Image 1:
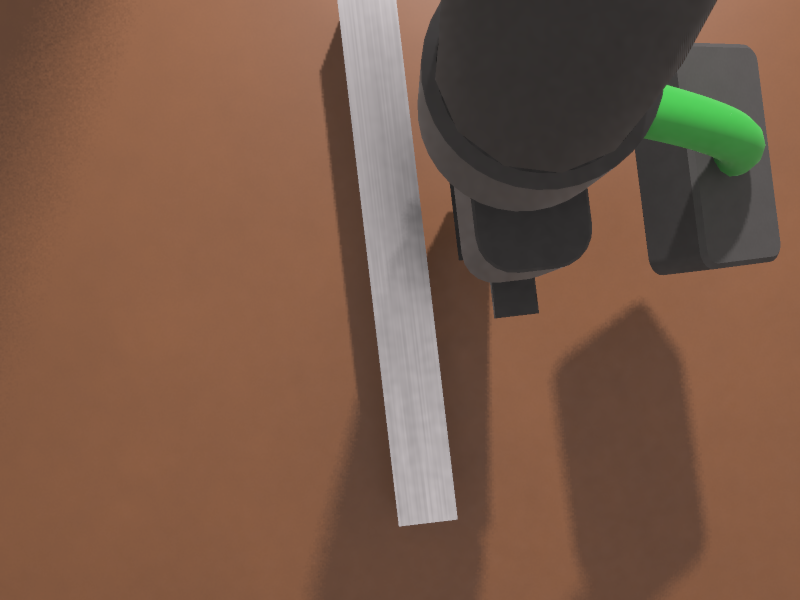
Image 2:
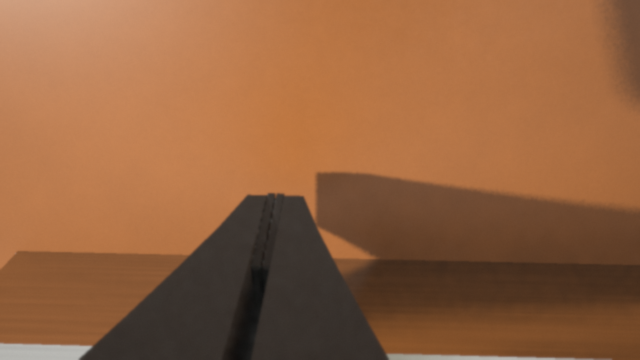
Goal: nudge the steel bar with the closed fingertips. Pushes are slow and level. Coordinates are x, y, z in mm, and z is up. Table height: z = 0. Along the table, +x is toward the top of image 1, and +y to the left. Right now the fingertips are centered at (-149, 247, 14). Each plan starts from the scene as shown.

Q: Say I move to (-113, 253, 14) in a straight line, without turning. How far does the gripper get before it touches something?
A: All the way

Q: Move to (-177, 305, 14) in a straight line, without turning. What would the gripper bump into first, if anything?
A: The steel bar

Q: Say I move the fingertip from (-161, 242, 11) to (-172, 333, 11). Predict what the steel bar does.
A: It slides, and turns counterclockwise by about 35° (seen from above).

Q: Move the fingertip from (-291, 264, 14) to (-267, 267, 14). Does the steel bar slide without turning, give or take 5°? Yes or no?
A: Yes

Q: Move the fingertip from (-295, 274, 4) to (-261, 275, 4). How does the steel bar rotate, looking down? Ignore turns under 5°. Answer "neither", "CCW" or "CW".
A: neither

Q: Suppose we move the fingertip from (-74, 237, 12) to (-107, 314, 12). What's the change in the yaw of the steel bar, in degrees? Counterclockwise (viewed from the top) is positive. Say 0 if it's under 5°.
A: 23

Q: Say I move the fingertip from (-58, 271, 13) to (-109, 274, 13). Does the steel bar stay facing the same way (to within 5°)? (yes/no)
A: yes

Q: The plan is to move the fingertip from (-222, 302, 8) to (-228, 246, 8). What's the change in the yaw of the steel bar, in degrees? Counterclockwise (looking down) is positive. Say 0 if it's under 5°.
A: 25

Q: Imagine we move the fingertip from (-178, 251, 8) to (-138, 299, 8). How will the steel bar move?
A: It slides, and turns counterclockwise by about 10° (seen from above).

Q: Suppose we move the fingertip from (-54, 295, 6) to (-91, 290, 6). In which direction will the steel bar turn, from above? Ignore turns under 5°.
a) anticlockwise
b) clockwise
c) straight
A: c
